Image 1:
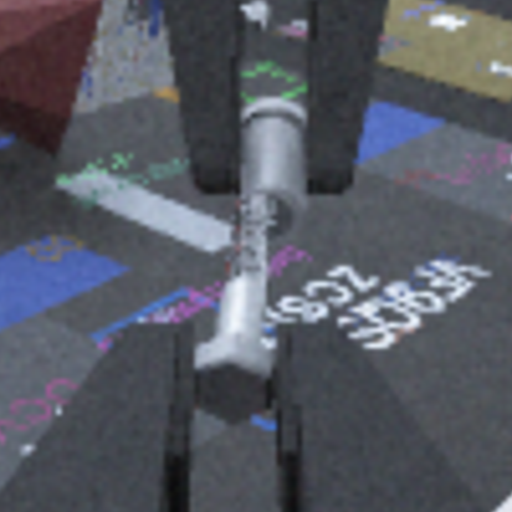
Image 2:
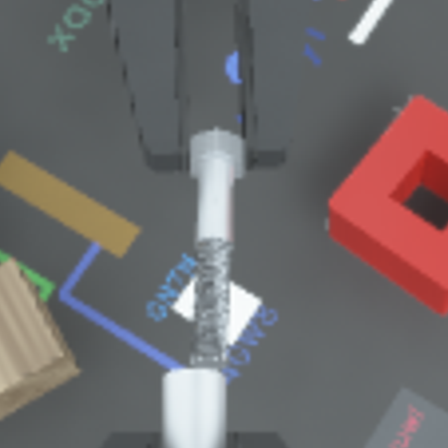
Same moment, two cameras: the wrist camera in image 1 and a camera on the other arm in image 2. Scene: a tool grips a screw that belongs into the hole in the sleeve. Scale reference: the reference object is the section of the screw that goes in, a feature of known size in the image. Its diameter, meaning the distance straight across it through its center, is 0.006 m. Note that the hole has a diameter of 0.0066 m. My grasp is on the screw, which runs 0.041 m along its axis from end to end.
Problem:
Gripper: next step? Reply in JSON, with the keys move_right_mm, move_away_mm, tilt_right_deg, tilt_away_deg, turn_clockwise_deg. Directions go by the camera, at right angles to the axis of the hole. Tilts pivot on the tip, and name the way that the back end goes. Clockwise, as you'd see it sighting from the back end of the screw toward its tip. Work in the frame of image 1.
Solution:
{"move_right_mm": 2.4, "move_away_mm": 1.7, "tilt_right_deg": 2, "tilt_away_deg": -5, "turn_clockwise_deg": 0}
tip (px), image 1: (255, 210)
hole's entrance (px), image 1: (271, 217)
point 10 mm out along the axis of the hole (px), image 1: (270, 249)
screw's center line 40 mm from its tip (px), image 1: (232, 385)
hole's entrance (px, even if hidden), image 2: (194, 377)
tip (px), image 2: (209, 365)
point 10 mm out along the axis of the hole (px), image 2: (194, 317)
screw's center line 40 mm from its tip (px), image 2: (217, 150)
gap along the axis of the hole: 1.5 mm
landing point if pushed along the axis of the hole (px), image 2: (209, 374)
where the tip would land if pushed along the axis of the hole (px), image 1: (255, 206)
